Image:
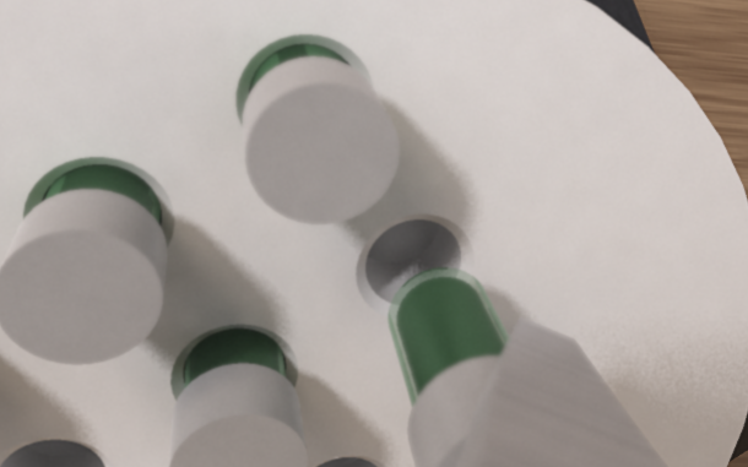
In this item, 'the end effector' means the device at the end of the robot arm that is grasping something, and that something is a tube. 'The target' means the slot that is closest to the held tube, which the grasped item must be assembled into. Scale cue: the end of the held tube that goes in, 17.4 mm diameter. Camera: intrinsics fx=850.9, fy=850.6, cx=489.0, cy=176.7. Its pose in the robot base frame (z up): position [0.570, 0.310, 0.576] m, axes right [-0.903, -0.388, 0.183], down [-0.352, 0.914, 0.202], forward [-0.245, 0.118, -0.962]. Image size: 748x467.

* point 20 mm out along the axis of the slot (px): (442, 327)
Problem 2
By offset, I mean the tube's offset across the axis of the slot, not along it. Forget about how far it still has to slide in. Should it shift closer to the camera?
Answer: Yes
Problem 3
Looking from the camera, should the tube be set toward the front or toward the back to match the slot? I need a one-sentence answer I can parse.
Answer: It should be set toward the front.
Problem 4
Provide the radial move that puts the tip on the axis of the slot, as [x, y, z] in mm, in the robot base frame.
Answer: [1.0, -0.3, 0.2]
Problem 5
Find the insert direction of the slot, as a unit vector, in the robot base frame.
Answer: [0.18, -0.14, -0.97]
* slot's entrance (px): (416, 268)
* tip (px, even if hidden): (437, 310)
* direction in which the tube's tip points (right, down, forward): [-0.26, -0.37, 0.89]
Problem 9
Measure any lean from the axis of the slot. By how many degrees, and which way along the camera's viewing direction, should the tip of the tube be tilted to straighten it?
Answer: 2° toward the camera
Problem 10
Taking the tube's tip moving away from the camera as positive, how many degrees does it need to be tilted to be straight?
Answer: -2°
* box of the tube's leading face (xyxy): [392, 269, 481, 349]
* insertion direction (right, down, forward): [-0.29, -0.38, 0.88]
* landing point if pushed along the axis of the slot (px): (420, 271)
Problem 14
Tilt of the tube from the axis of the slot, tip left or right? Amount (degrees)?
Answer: 1° right
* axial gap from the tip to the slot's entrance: 13.5 mm
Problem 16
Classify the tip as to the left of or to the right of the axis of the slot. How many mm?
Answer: 0.5 mm right
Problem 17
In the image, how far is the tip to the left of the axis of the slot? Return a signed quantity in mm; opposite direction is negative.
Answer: -0.5
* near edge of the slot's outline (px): (398, 229)
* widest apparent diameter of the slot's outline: 99 px
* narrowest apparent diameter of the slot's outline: 84 px
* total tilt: 2°
